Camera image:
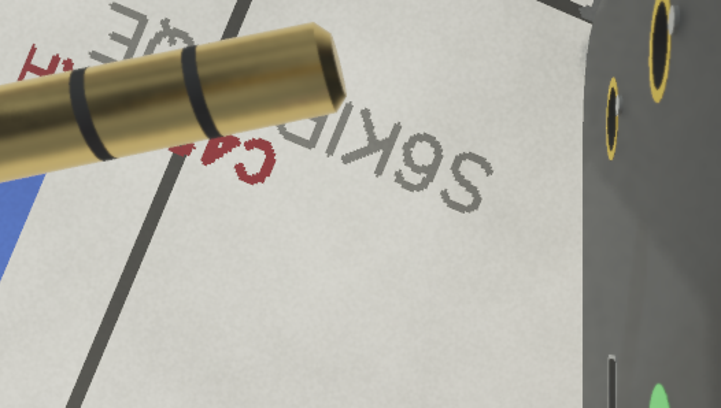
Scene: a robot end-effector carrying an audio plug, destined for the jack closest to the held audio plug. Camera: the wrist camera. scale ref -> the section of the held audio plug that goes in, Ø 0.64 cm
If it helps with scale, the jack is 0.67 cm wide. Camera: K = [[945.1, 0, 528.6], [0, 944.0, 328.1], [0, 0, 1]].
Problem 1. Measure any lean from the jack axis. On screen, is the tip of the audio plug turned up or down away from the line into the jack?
up
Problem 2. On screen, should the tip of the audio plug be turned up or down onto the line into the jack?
down
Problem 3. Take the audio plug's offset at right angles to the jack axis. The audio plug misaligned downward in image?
Yes
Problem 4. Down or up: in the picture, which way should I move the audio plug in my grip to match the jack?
up
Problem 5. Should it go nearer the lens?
No
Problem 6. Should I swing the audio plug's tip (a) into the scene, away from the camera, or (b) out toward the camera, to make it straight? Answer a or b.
b
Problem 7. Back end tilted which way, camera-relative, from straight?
Toward the camera.
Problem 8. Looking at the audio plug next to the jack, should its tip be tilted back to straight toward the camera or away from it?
Its tip should be tilted back toward the camera.
